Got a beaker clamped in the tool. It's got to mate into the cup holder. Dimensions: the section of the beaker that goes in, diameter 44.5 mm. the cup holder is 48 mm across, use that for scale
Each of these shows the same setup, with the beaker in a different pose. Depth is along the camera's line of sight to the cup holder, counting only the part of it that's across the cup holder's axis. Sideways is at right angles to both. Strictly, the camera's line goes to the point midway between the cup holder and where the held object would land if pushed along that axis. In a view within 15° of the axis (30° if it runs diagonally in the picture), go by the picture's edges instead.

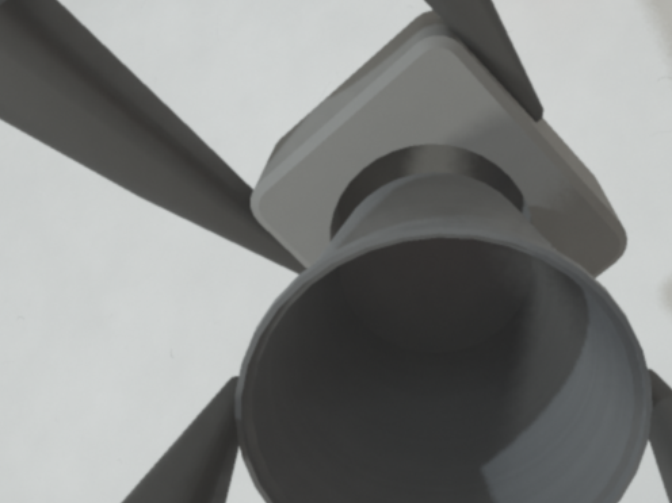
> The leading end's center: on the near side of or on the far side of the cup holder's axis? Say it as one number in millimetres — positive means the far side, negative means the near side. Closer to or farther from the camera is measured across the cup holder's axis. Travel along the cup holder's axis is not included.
1

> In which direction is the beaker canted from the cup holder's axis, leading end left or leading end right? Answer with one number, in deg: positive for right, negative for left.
0

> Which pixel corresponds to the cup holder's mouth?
(431, 241)

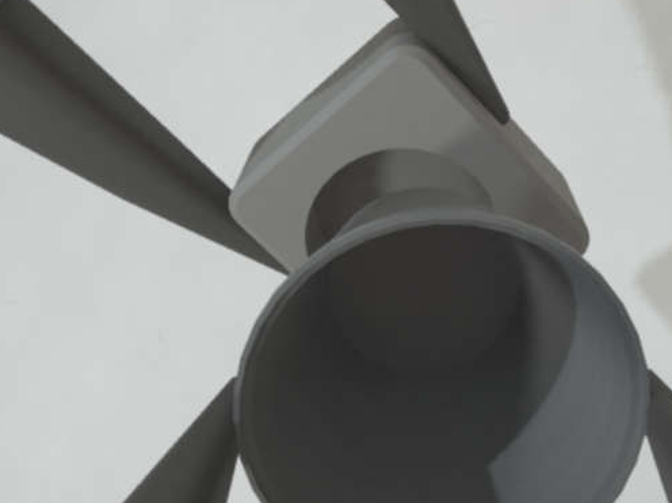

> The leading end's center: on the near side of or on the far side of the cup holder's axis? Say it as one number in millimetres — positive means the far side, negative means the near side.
1

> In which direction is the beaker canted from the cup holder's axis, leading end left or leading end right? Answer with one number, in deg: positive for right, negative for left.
-2

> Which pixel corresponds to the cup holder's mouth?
(402, 239)

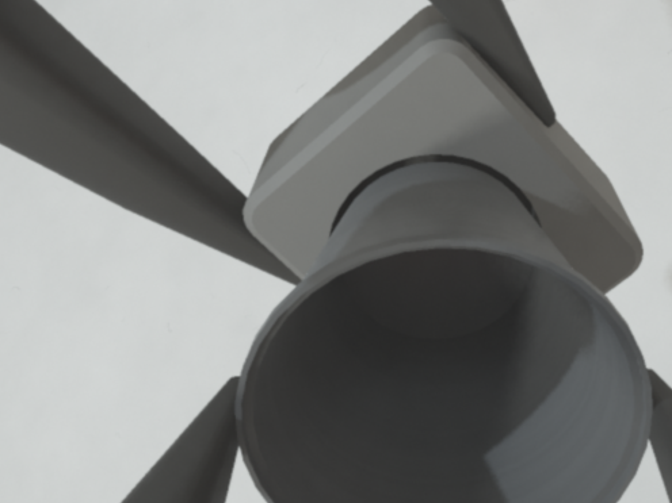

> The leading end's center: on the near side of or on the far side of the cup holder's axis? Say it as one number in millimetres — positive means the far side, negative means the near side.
0

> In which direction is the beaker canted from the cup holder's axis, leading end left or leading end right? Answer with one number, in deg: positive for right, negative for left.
0

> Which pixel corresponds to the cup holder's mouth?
(436, 254)

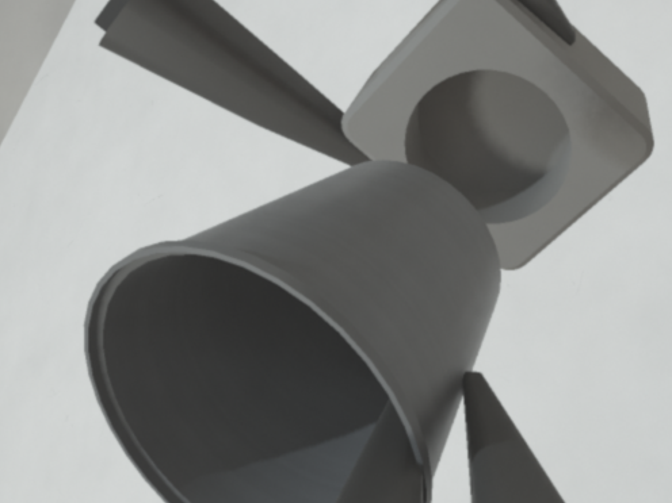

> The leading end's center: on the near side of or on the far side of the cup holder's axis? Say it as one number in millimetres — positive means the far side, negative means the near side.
-2

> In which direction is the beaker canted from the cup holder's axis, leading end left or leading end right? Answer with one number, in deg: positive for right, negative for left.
16

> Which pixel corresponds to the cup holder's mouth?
(487, 149)

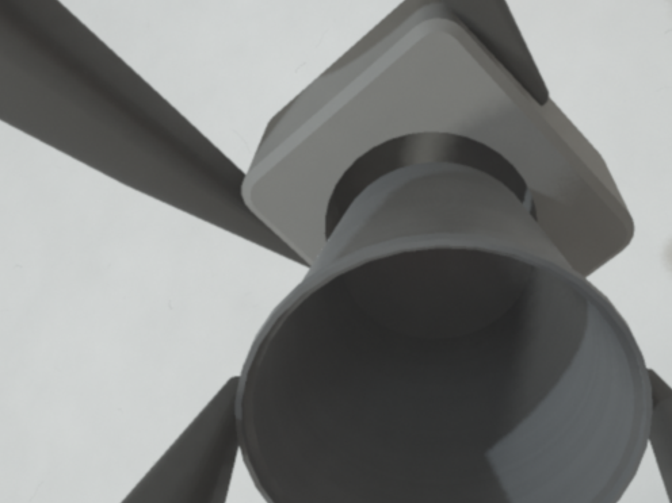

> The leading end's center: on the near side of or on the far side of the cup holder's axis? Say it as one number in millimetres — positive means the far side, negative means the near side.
3

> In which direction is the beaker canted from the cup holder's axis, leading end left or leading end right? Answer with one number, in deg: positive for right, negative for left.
0

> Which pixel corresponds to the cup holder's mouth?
(431, 230)

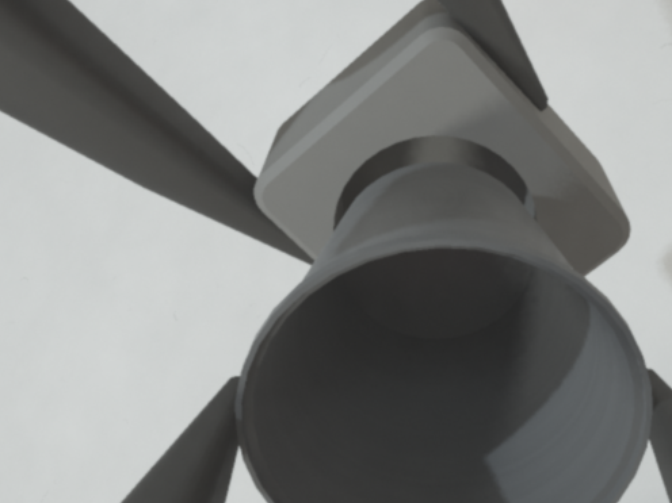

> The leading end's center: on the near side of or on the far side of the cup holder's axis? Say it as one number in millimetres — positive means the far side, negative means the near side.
-1

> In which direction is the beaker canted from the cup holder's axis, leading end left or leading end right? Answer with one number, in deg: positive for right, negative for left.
0

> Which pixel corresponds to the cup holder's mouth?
(435, 230)

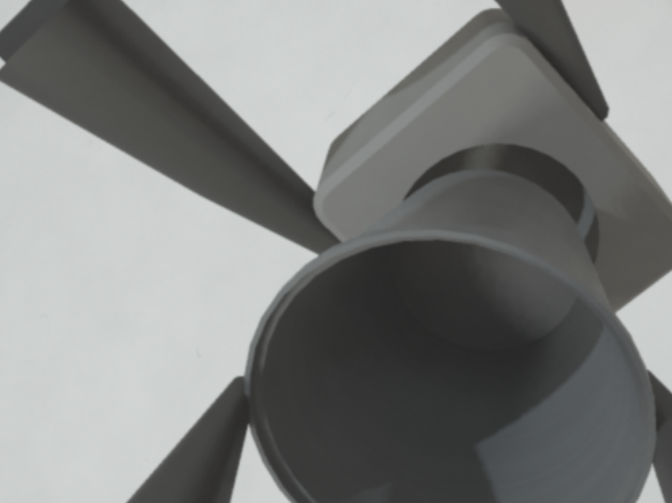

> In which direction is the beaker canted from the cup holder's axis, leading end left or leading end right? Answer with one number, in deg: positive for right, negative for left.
11

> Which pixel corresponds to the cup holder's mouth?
(496, 241)

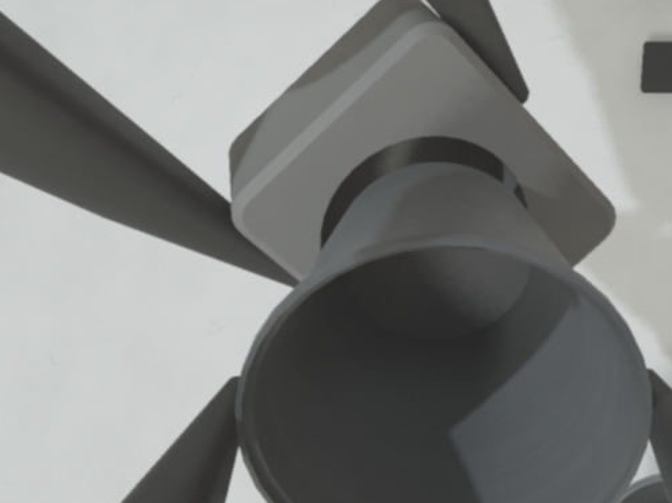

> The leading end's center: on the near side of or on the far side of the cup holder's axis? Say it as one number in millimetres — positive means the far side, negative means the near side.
3

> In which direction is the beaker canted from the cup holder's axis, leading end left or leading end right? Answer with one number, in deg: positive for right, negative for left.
11

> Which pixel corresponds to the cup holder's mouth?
(426, 236)
